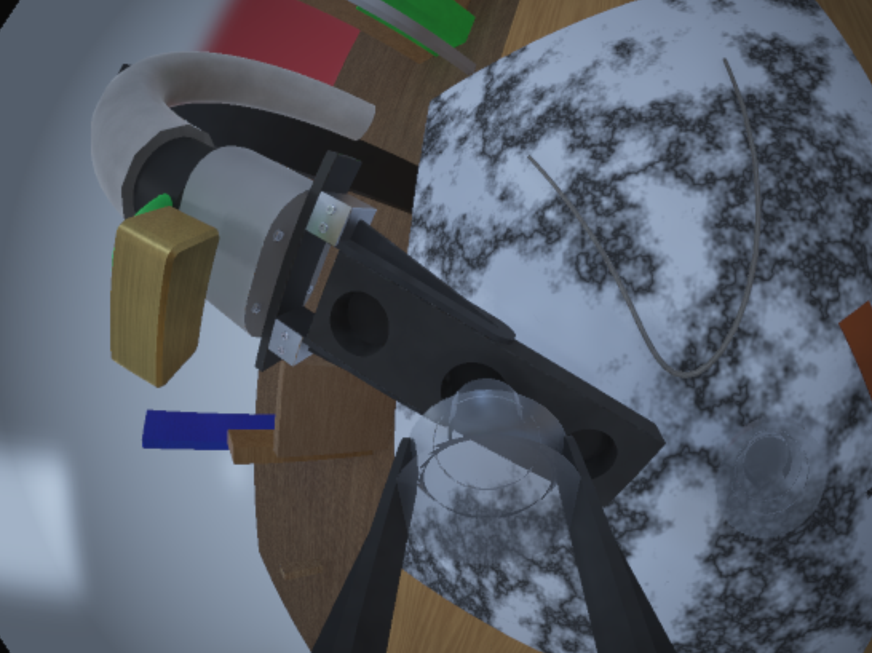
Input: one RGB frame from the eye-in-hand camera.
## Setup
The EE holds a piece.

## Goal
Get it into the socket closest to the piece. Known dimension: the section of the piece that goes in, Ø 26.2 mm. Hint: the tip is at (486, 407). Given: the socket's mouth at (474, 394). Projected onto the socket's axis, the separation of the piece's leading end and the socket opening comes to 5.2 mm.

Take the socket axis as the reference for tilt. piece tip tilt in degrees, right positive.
-9

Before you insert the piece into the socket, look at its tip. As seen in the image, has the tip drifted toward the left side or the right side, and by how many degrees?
The left side, 9 degrees
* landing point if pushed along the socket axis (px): (487, 401)
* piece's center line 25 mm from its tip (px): (487, 447)
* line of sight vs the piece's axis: 31 degrees
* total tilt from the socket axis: 9 degrees
